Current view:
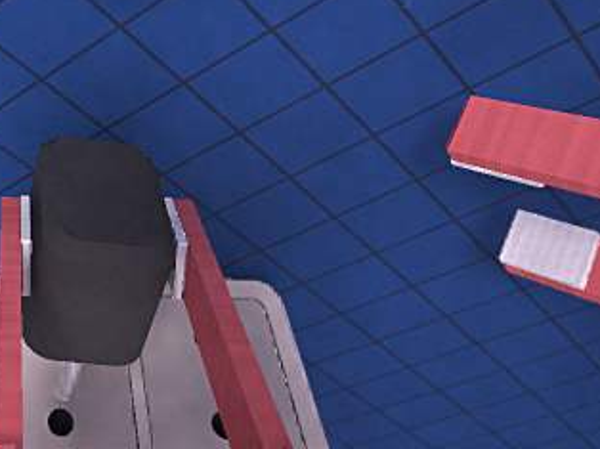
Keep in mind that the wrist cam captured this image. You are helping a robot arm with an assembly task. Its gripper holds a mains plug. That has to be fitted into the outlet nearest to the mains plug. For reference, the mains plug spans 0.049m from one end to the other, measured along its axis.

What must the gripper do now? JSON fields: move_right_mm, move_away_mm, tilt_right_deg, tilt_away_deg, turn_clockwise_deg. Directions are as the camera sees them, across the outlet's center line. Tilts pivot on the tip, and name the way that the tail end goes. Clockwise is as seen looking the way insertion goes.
{"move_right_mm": 0.1, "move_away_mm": -1.5, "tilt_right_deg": -6, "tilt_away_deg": -10, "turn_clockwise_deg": 0}

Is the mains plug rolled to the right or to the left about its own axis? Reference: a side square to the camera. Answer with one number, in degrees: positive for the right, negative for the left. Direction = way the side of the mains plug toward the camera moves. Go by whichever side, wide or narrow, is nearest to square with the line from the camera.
17.4
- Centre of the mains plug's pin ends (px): [60, 351]
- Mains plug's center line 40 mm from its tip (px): [96, 222]
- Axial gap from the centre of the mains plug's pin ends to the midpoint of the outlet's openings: 9.0 mm
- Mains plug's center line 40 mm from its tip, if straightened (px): [71, 247]
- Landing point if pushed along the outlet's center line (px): [59, 370]
